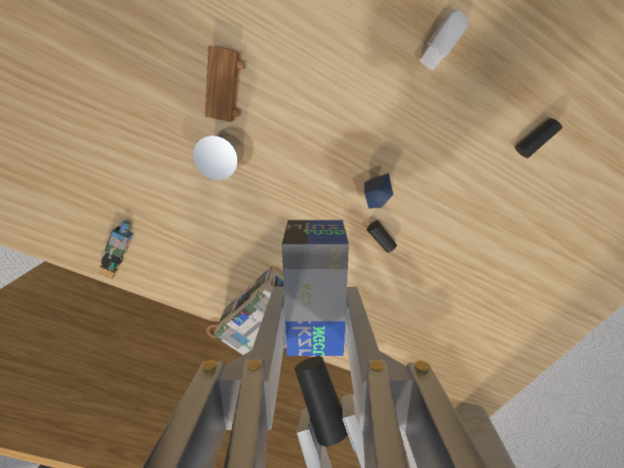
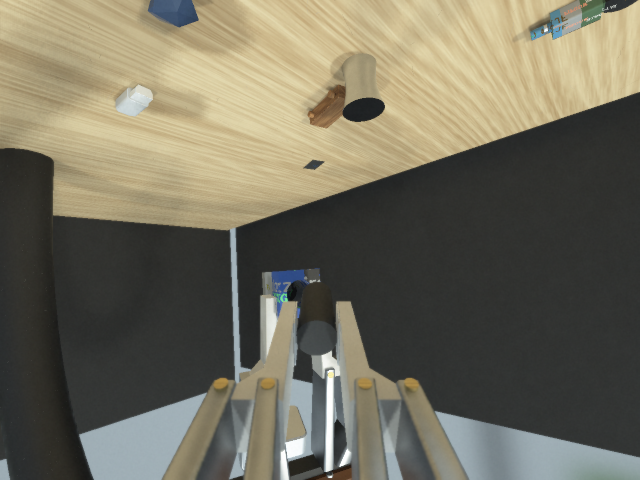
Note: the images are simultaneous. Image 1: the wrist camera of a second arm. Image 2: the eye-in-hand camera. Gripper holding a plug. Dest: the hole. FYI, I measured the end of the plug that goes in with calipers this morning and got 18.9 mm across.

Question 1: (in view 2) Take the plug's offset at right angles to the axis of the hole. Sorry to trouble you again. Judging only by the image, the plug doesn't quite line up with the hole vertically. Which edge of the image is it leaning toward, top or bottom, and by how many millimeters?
Top, 1 mm

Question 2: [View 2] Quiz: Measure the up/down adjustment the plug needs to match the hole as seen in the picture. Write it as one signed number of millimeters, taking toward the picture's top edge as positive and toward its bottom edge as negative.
-1 mm

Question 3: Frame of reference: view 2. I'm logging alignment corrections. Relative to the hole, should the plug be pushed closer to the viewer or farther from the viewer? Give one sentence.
It should be pushed closer to the viewer.

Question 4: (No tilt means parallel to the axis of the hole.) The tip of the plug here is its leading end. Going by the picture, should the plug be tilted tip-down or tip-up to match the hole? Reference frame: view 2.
tip-down

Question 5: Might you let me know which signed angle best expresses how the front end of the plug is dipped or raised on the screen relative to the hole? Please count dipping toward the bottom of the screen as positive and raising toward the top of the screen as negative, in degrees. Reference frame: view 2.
-29°

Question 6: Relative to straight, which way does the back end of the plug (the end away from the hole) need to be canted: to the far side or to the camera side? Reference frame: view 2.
Far side

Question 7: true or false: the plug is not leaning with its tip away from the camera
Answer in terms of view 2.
false
